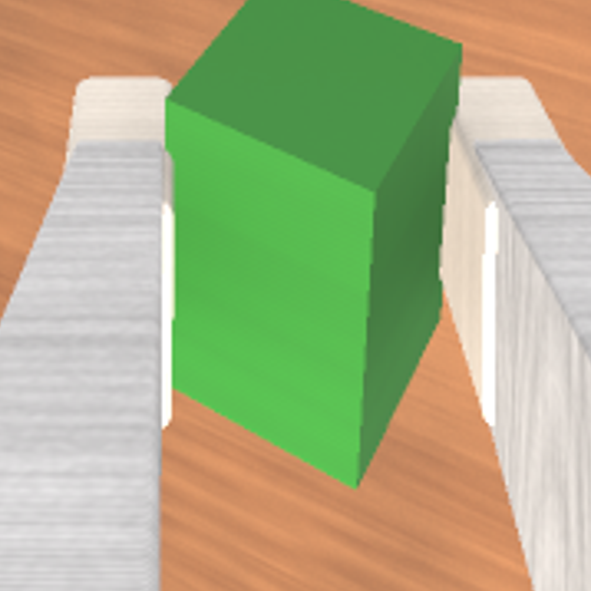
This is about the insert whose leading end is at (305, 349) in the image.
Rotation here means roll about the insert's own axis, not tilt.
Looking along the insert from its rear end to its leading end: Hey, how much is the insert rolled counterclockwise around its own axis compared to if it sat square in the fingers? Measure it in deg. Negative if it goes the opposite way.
-31

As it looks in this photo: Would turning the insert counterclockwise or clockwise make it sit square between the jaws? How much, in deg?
31° counterclockwise
